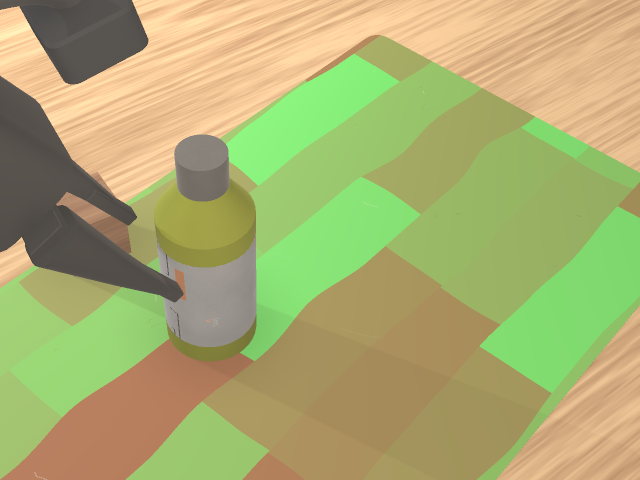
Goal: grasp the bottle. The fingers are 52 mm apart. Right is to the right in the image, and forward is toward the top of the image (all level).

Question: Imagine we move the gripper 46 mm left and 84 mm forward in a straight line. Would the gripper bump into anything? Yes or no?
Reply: No
